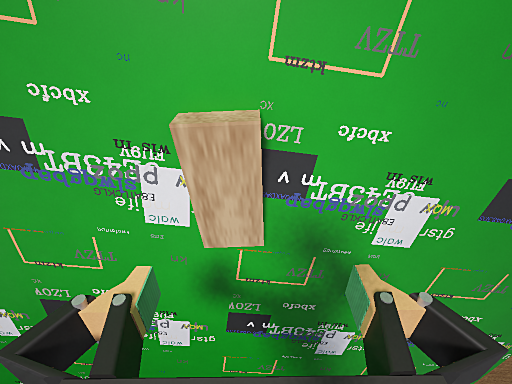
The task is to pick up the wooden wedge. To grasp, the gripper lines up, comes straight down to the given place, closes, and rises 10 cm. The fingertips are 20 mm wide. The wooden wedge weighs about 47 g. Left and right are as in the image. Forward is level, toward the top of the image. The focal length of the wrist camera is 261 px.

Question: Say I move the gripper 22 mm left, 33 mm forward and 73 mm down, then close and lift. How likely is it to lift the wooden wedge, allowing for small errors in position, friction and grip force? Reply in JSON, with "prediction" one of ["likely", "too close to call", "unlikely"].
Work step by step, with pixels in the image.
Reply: Open fingertips: (146, 150) and (287, 150)
Their height above the table: 16 mm
Way in: clear.
The fingers overlap it by 5 mm from their tips.
Width at the pads: 52 mm
Once gripped, the pads press on it head-on.
Weight: about 47 g
Center of mass: (224, 176), 24 mm horizontally from the middle of where it's gripped
The pads can hold that.
Answer: {"prediction": "likely"}

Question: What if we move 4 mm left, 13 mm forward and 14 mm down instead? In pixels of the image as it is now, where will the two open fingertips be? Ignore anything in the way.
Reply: (152, 237) and (337, 236)

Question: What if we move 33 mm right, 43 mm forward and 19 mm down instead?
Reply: (226, 179) and (430, 178)

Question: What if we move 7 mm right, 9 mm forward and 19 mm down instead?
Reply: (178, 237) and (353, 236)

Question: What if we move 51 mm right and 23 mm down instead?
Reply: (265, 244) and (430, 243)

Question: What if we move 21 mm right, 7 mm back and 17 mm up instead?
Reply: (197, 323) and (406, 322)

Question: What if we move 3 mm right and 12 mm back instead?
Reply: (168, 296) and (350, 295)

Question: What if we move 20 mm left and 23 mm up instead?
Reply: (88, 330) and (317, 328)

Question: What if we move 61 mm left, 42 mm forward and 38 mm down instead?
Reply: (38, 161) and (219, 161)
